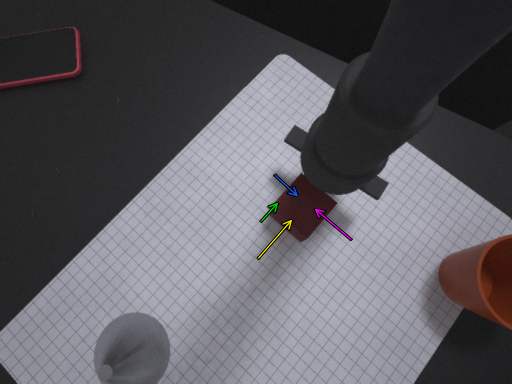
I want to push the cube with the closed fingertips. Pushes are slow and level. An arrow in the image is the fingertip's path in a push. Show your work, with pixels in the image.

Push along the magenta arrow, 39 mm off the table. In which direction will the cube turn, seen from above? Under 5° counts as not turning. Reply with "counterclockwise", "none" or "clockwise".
Center of mass: (300, 209)
Path: (351, 239) to (315, 209)
Looking along the push, its line passes 7 mm right of the center of mass.
Pushing on the right turns it counterclockwise.
Answer: counterclockwise
